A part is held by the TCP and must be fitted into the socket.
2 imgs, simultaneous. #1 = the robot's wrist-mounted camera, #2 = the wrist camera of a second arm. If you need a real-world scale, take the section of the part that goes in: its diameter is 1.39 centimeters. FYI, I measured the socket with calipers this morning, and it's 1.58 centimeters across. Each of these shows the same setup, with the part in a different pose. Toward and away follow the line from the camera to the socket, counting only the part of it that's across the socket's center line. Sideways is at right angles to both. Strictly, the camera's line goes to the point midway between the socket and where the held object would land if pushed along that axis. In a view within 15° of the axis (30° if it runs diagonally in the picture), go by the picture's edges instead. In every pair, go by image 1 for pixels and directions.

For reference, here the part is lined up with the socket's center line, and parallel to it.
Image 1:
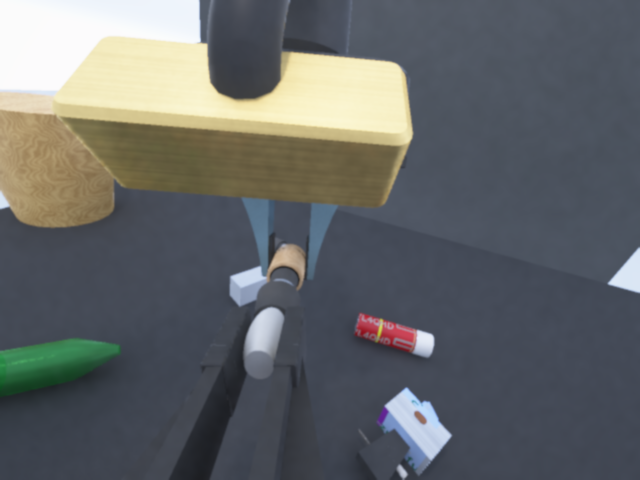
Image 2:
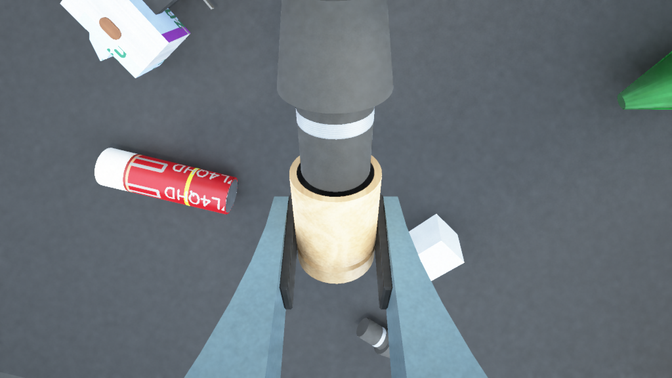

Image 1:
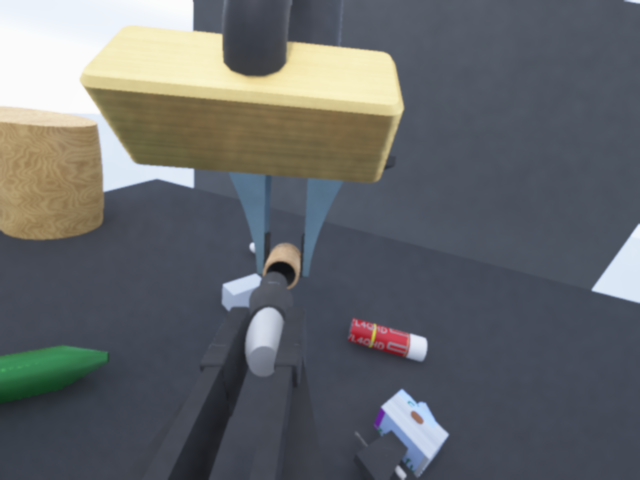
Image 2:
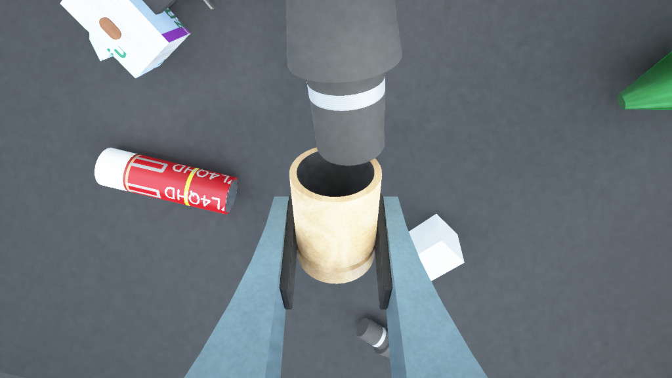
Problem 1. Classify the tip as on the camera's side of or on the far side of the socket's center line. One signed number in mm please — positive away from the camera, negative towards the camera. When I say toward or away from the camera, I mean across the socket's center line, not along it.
4.5

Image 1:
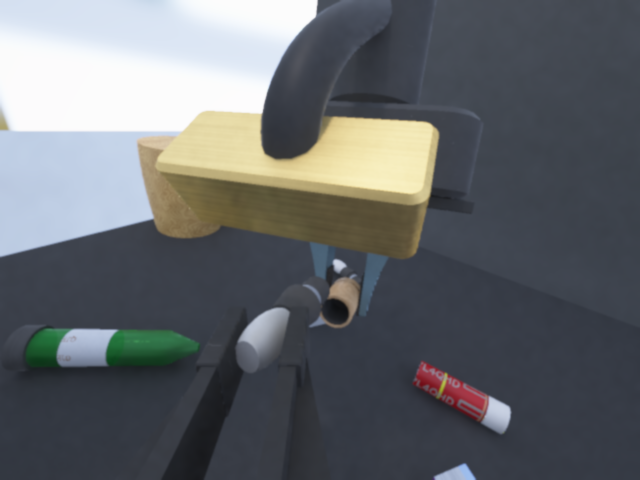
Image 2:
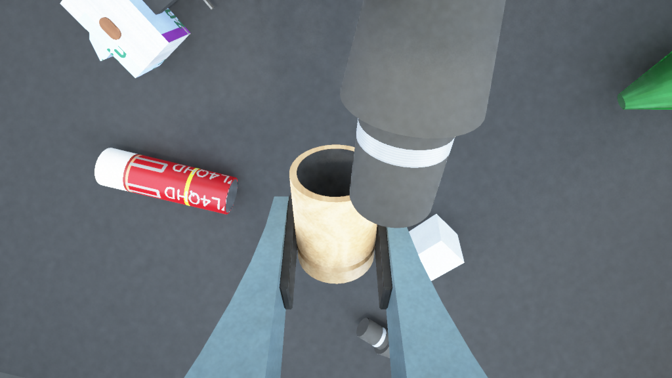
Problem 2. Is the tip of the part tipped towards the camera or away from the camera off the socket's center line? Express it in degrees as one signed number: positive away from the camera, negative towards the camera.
-2.3
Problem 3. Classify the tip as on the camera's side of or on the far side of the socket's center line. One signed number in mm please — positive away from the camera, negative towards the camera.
-8.0

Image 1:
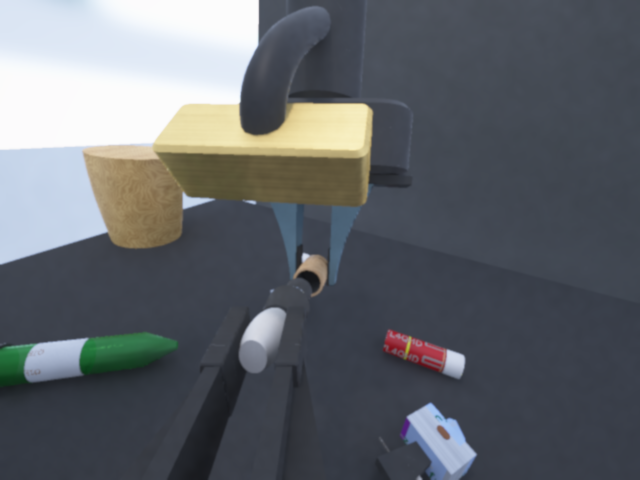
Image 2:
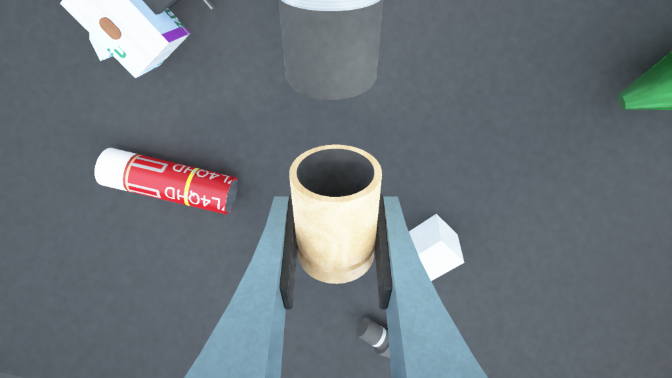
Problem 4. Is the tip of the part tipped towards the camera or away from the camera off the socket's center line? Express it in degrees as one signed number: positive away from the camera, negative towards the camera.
2.3
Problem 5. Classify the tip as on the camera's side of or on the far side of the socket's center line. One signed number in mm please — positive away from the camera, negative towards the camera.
-5.0

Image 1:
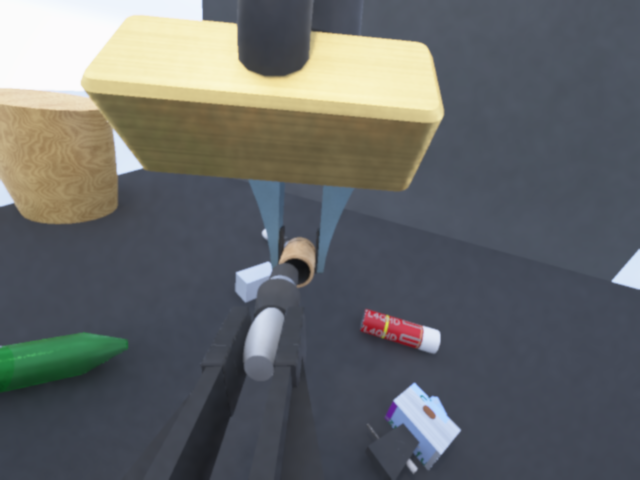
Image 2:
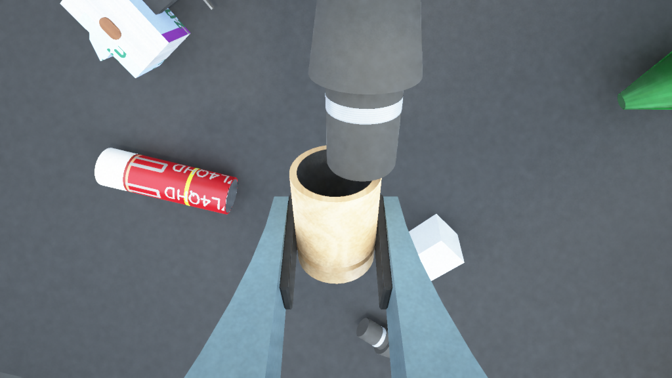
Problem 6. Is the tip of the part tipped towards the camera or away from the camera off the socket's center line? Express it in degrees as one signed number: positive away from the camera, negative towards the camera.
-4.6
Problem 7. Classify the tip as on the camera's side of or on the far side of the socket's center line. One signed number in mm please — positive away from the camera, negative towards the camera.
2.3

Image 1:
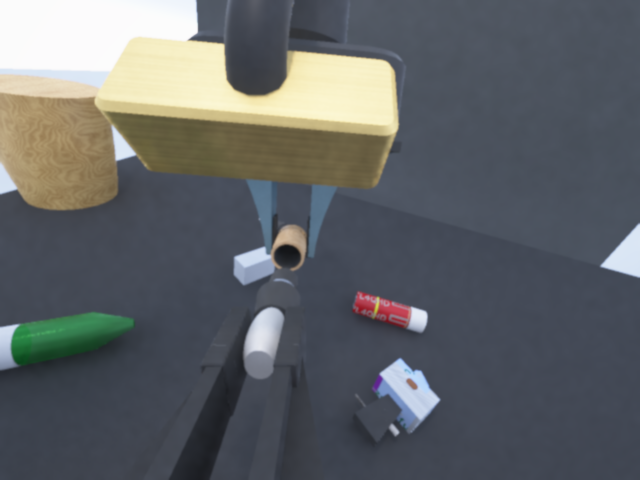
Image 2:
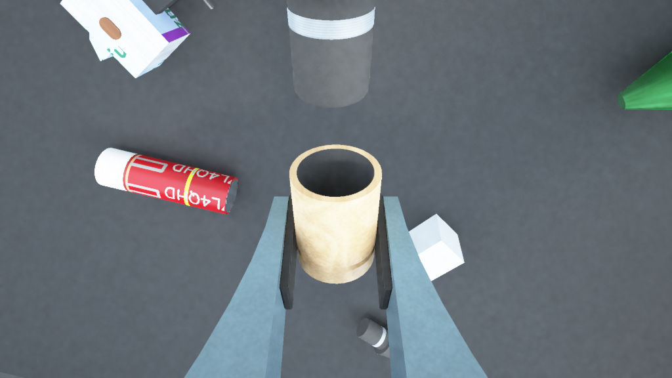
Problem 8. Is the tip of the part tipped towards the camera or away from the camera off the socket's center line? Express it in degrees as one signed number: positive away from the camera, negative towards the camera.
3.1
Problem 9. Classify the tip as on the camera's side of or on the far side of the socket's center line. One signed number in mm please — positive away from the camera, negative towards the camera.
4.8
